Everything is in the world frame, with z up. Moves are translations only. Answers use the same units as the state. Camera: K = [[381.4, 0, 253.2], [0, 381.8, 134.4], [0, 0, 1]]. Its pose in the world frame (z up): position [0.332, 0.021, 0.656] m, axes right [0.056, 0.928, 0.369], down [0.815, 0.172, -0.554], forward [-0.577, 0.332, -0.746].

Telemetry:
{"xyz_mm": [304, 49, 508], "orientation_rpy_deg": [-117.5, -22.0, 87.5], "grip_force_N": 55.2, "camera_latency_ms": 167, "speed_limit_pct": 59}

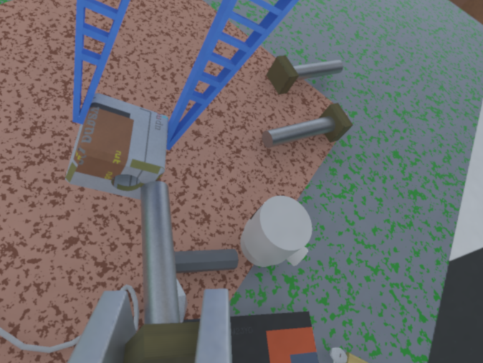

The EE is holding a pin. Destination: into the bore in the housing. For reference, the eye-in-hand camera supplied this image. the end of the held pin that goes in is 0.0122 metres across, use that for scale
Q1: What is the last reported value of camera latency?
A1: 167 ms

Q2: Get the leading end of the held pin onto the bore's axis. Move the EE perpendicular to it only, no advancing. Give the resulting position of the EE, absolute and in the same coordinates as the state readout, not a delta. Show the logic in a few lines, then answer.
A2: Now at [304, 49, 508]
Move by [0, -12, 1]
x: 304 + 0 = 304
y: 49 - 12 = 37
z: 508 + 1 = 509
Final answer: [304, 37, 509]
